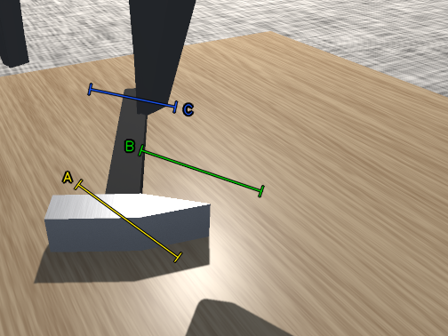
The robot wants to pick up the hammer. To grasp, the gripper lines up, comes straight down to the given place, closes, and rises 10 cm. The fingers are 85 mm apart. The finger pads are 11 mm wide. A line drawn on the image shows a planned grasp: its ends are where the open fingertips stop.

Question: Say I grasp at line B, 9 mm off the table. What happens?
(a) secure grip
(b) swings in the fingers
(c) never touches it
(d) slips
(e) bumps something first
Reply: e
